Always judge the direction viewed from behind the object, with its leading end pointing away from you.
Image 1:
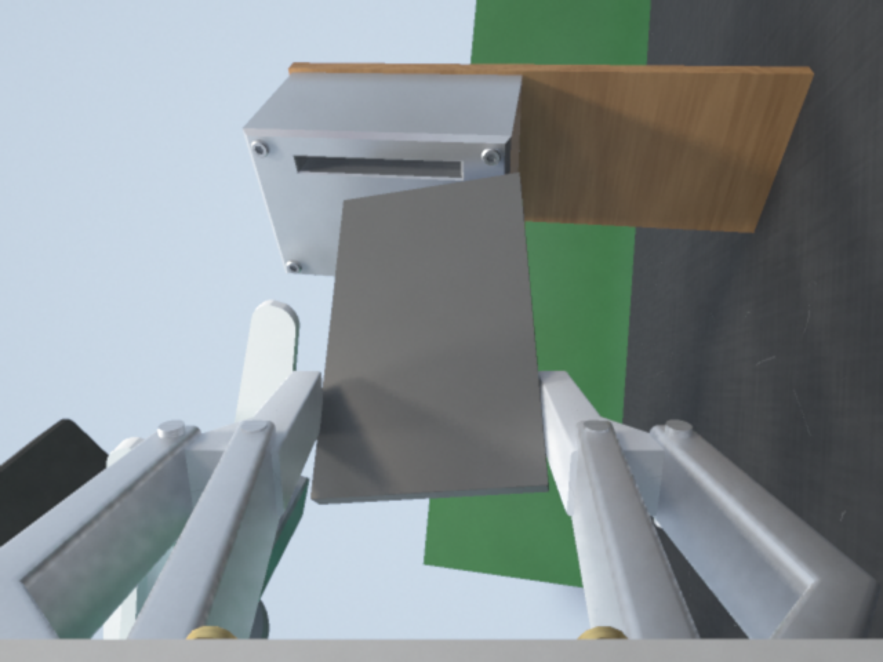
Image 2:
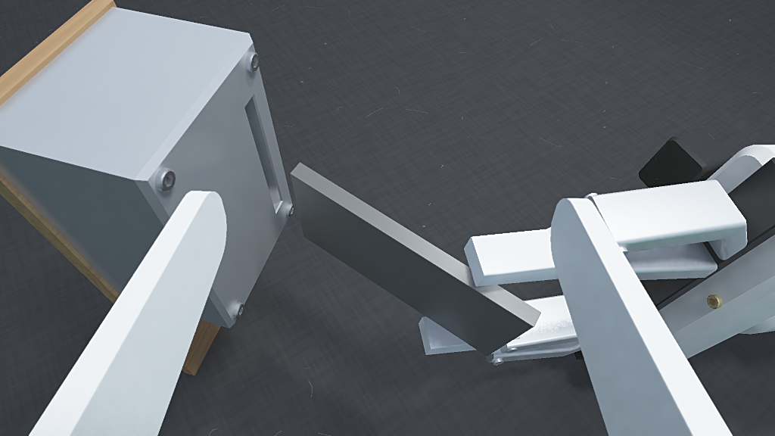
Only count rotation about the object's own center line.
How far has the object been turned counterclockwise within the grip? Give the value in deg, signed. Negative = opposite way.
12.4

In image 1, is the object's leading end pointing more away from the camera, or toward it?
away
